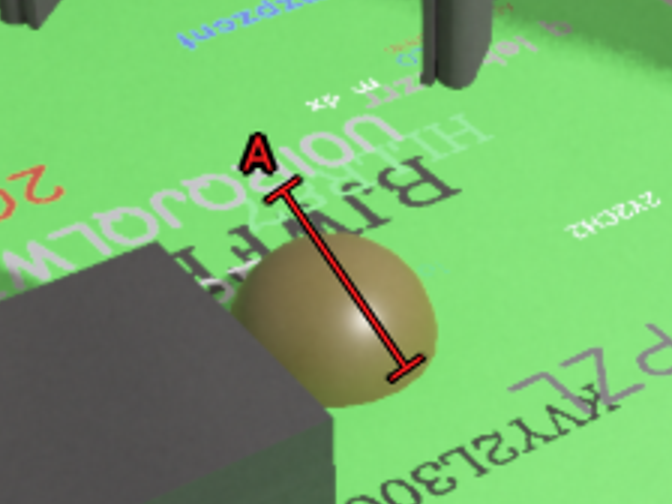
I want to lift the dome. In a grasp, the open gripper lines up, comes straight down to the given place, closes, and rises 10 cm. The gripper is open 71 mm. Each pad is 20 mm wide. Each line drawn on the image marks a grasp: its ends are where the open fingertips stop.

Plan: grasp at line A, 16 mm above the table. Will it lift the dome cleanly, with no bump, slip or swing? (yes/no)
no
